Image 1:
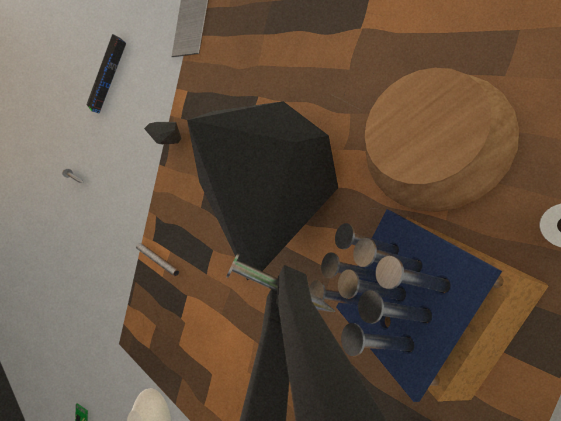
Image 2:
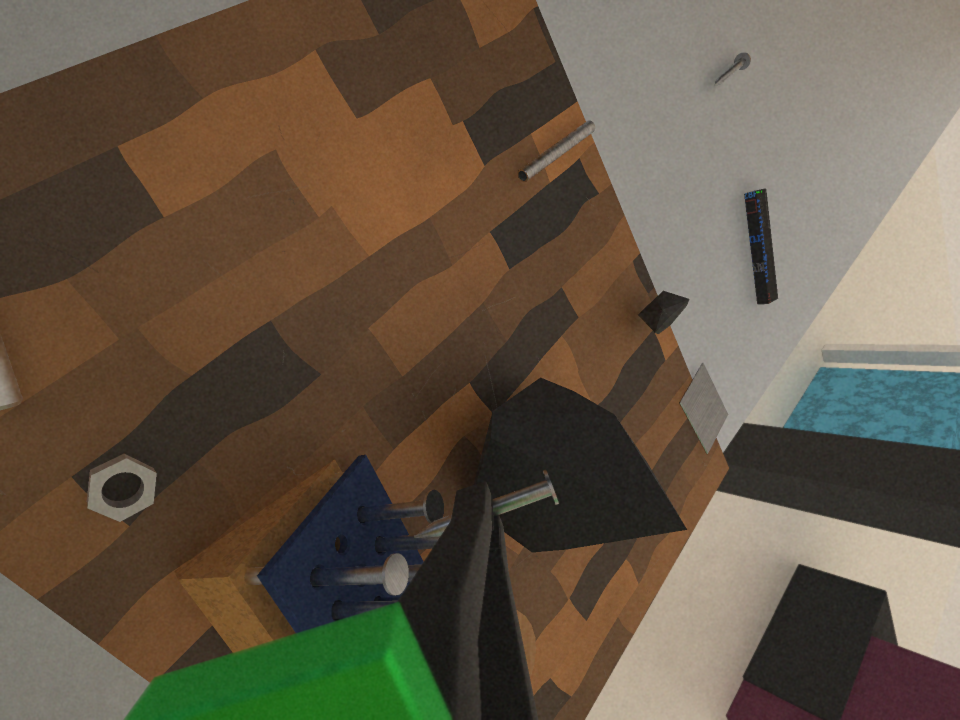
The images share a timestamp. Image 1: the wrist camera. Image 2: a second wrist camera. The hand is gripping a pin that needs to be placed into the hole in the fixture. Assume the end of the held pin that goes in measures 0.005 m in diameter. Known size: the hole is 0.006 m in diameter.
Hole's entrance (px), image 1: (383, 320)
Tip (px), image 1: (334, 311)
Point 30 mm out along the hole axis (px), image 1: (332, 313)
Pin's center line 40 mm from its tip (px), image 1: (245, 270)
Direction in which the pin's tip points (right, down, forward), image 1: [0.90, 0.43, 0.05]
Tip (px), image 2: (414, 537)
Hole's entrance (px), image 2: (343, 543)
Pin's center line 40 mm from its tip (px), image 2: (535, 492)
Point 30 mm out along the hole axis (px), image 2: (417, 538)
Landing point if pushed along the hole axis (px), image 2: (345, 542)
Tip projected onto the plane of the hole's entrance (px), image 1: (382, 318)

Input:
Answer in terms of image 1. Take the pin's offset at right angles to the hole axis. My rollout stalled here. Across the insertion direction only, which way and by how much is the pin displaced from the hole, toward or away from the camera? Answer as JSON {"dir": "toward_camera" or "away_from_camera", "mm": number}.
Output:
{"dir": "away_from_camera", "mm": 1}

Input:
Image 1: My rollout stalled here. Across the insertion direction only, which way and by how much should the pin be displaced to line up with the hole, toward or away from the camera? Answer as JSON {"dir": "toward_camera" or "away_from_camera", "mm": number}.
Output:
{"dir": "toward_camera", "mm": 1}

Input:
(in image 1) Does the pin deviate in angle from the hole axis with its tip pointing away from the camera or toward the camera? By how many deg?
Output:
Toward, 21°

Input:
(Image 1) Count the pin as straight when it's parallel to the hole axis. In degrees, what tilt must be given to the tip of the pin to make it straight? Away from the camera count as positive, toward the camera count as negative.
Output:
+21°

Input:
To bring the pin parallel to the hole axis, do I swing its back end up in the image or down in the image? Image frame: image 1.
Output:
Down

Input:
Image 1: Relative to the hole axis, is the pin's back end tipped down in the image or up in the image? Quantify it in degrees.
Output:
Up, 16°
